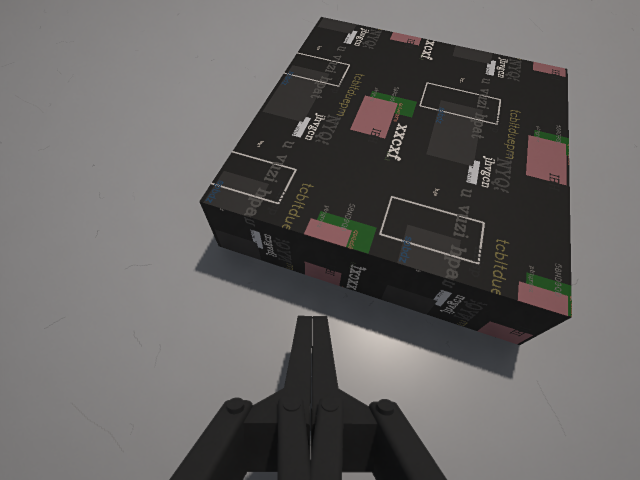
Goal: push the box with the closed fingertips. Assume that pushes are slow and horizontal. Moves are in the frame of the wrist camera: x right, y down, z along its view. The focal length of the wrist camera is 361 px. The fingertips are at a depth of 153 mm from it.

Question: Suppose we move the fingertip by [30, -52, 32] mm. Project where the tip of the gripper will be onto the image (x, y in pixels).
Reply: [372, 215]

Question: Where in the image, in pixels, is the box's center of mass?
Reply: [403, 152]

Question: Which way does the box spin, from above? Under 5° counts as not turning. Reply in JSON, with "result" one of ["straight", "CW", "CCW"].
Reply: {"result": "straight"}

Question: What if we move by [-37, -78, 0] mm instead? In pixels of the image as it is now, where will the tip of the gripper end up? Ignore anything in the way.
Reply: [225, 148]

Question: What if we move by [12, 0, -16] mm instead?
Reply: [343, 344]

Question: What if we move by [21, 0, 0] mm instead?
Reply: [361, 333]
